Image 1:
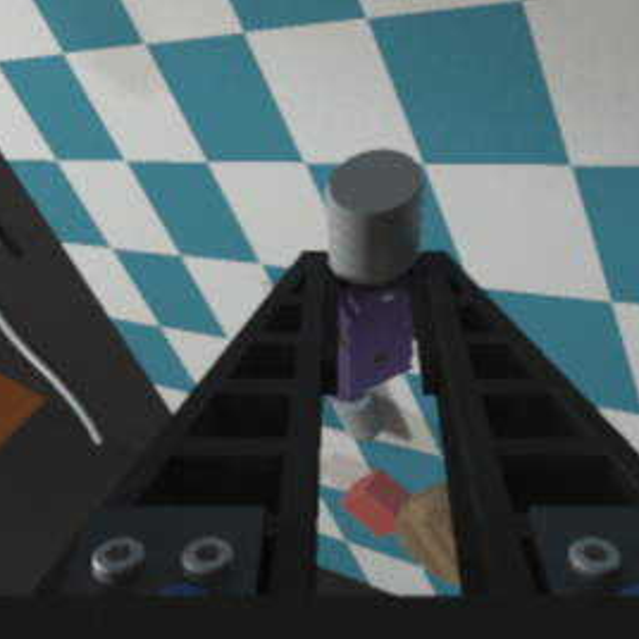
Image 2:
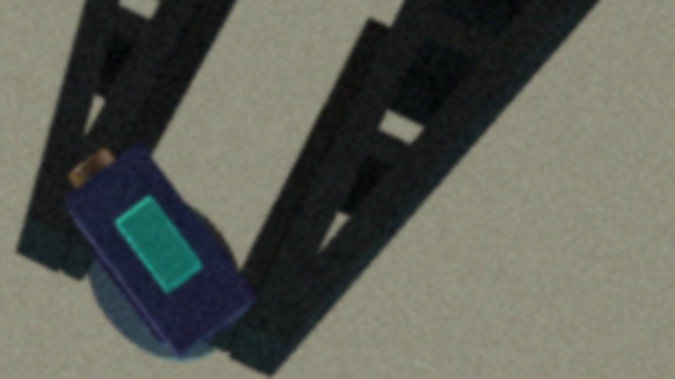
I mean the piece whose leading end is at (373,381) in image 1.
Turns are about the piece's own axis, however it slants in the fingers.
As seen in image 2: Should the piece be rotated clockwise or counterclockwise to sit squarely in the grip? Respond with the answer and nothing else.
counterclockwise

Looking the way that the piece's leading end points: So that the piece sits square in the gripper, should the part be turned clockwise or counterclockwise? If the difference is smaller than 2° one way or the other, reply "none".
clockwise

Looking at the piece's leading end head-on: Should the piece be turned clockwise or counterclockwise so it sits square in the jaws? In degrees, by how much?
counterclockwise, 27.1°

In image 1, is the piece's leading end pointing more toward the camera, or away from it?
away
